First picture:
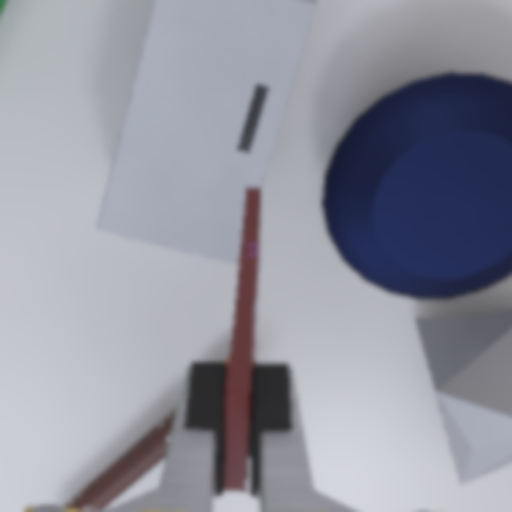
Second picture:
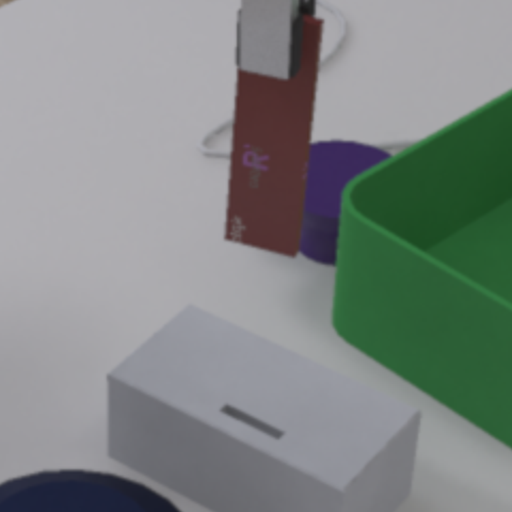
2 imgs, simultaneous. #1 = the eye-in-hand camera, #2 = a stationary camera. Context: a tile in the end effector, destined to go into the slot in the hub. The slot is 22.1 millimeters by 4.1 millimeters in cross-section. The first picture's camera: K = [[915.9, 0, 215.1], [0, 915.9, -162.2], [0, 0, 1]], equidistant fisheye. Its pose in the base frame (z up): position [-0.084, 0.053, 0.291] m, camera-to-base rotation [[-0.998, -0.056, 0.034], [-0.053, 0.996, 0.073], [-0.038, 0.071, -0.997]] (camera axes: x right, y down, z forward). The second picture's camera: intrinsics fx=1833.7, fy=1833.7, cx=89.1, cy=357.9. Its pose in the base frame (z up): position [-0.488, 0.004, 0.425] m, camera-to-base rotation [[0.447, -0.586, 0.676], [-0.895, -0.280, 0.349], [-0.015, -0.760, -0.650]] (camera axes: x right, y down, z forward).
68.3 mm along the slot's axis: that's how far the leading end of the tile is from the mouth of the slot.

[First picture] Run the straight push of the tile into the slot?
Not yet. Roll the tile 14.1° clockwise, as seen from its rear end. Then guide it straight in.
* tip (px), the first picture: [252, 229]
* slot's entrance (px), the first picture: [252, 118]
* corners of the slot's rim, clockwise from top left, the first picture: [256, 83], [269, 86], [249, 153], [236, 150]
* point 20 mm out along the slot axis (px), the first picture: [252, 145]
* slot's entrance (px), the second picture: [252, 421]
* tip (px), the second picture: [261, 246]
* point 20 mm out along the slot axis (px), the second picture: [254, 373]
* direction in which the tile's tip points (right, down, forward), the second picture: [-0.02, 0.77, 0.63]
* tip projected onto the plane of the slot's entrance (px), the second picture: [251, 421]
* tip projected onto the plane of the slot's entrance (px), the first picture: [252, 119]
